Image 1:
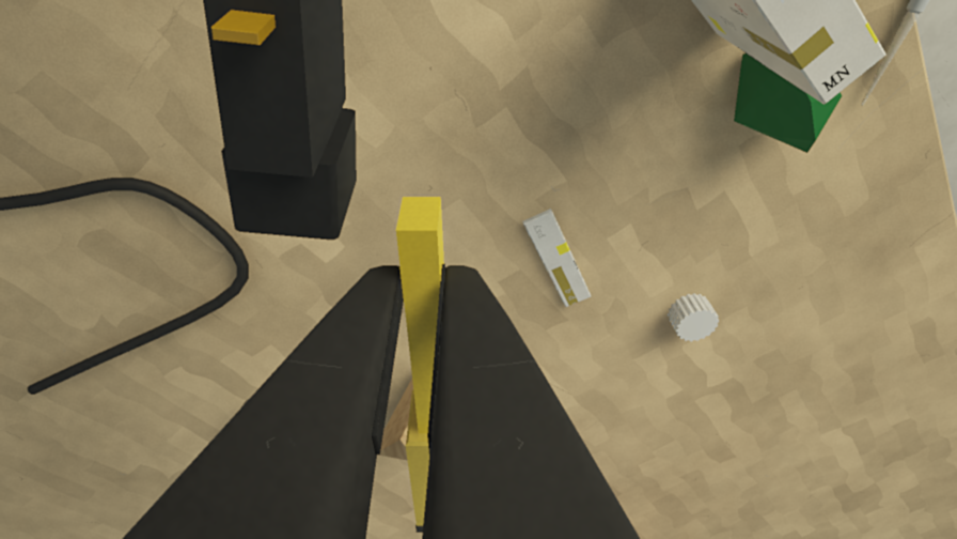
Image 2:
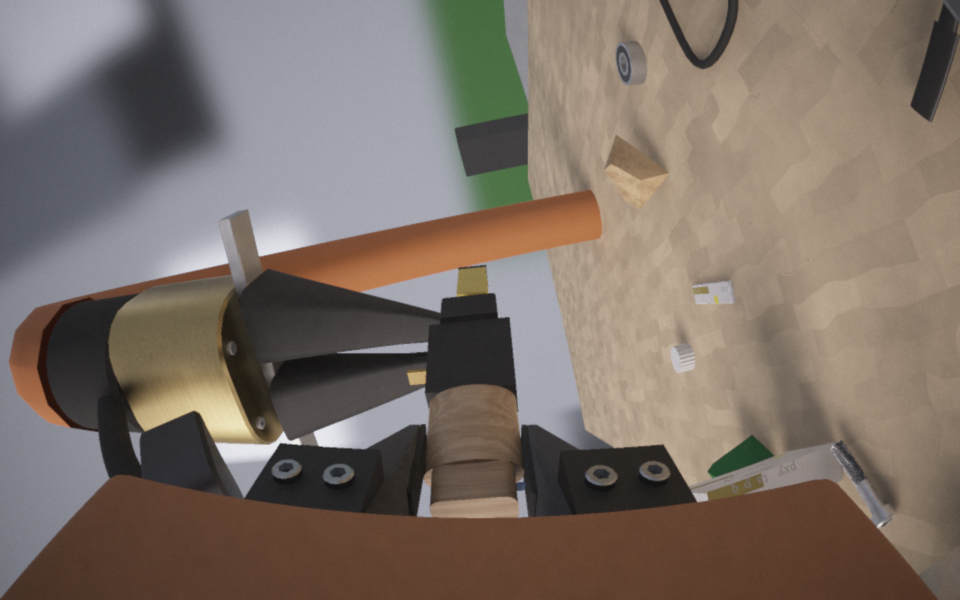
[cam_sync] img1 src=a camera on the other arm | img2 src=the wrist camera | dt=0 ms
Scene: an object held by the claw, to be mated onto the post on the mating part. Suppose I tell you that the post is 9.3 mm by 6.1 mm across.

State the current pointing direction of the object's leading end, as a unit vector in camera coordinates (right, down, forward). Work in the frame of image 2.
[-0.03, -0.51, 0.86]
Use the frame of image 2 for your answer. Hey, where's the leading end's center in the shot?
[470, 313]
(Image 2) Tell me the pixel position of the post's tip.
[473, 359]
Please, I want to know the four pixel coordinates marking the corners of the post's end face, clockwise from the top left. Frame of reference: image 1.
[402, 197], [440, 197], [437, 230], [395, 230]
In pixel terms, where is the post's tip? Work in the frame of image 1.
[419, 212]
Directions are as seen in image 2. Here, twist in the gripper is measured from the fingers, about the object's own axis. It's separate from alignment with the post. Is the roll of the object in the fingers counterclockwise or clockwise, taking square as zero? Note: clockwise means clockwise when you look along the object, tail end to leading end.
counterclockwise
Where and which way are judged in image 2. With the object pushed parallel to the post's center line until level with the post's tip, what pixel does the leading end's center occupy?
[470, 312]
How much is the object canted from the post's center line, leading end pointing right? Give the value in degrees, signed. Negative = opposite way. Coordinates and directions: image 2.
-1
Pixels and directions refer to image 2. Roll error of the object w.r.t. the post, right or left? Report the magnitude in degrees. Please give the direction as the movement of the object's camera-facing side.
1° left
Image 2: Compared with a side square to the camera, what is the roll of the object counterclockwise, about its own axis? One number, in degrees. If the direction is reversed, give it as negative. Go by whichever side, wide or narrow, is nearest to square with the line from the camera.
6
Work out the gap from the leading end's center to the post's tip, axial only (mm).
1
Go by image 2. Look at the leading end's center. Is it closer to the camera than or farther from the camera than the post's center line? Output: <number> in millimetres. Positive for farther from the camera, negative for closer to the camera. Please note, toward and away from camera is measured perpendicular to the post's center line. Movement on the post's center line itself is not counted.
-18
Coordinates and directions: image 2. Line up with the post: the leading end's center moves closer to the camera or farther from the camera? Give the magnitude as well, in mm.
18 mm farther
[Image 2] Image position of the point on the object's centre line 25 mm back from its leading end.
[471, 359]
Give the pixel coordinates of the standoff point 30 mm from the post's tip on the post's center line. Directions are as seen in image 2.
[473, 410]
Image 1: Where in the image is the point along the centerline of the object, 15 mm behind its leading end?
[292, 111]
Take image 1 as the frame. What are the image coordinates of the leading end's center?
[300, 203]
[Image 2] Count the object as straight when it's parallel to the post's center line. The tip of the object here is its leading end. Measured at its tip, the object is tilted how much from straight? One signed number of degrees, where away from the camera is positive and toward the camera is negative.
-7°
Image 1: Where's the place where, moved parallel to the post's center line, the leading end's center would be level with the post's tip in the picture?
[301, 209]
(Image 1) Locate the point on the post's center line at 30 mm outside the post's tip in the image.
[402, 4]
